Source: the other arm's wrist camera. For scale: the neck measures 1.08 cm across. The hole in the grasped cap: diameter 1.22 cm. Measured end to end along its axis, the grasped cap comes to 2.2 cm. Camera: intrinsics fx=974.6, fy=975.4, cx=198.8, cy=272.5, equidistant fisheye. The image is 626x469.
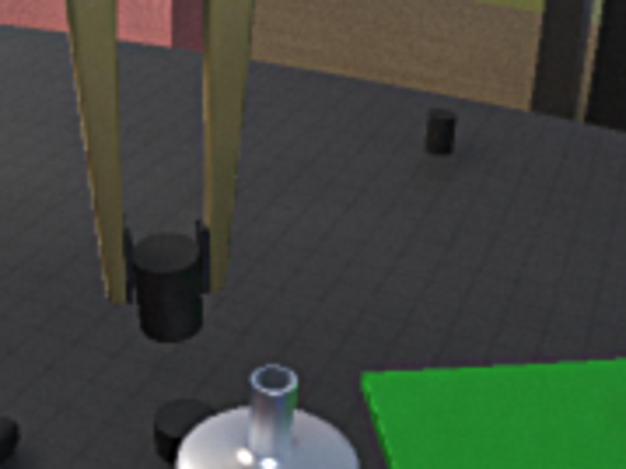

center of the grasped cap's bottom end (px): [171, 322]
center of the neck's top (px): [273, 378]
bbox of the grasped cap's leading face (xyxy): [139, 302, 203, 344]
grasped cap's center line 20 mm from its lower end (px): [165, 257]
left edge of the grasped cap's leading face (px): [140, 323]
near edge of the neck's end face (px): [274, 392]
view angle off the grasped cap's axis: 49°
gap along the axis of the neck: 4.2 mm
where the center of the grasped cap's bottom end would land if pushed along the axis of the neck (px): [171, 337]
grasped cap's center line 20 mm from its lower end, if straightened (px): [171, 250]

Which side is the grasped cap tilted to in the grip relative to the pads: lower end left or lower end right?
right

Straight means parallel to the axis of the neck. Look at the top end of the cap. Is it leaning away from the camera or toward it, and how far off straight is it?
Toward the camera, 8 degrees

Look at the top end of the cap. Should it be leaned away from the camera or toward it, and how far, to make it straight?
Away from the camera, 8 degrees

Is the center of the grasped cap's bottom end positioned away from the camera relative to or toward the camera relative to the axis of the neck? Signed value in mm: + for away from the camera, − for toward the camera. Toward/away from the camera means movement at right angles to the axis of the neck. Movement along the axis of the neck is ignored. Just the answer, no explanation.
16.1
